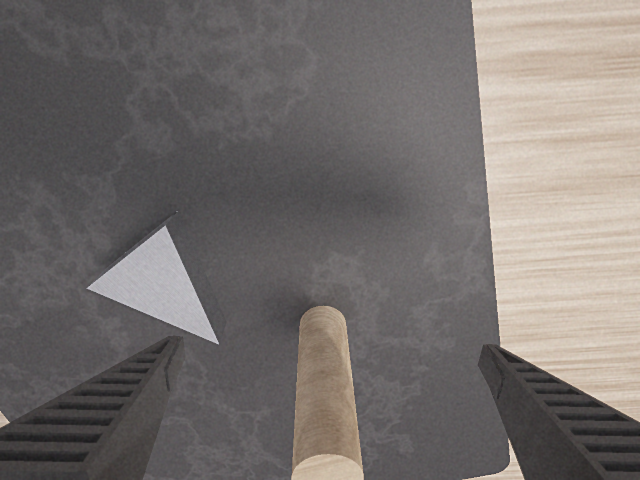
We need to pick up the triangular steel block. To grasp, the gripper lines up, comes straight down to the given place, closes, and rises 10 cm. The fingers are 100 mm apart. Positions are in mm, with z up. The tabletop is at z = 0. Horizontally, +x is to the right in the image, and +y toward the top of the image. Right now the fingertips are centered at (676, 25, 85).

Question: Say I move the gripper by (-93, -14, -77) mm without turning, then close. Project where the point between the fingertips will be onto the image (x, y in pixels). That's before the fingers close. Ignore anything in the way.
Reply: (148, 274)

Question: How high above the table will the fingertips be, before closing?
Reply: 7 mm

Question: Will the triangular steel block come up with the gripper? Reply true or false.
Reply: true
